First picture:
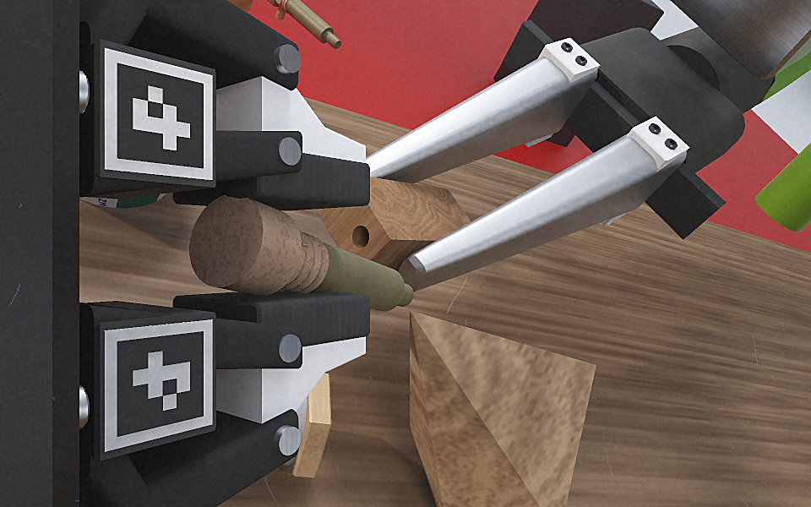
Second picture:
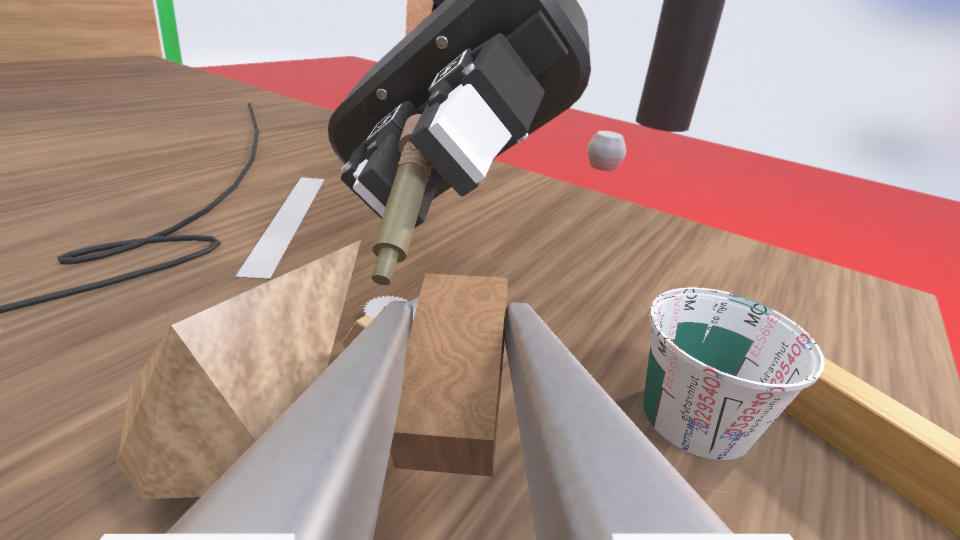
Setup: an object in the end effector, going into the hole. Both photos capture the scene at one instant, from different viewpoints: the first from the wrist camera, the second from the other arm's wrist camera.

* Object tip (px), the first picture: (403, 295)
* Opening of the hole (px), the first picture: (360, 236)
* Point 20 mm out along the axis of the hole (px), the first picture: (308, 235)
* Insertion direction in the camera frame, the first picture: [0.59, 0.00, 0.81]
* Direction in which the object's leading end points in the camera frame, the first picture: [0.44, 0.21, 0.87]
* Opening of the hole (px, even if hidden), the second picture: (452, 293)
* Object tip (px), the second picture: (381, 280)
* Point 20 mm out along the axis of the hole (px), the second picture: (461, 250)
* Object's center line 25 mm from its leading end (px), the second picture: (400, 216)
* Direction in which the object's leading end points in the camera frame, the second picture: [-0.15, 0.83, -0.53]
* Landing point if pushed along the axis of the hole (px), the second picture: (380, 283)
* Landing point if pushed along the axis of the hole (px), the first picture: (406, 295)
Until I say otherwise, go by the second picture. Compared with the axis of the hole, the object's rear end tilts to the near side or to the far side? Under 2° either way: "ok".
Near side
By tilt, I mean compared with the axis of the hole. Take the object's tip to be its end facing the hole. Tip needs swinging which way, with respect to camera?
Toward the camera.
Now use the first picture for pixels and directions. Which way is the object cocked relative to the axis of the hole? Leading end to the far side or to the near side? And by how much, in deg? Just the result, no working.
10° to the far side
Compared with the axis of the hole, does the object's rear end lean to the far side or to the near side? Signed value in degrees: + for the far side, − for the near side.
-10
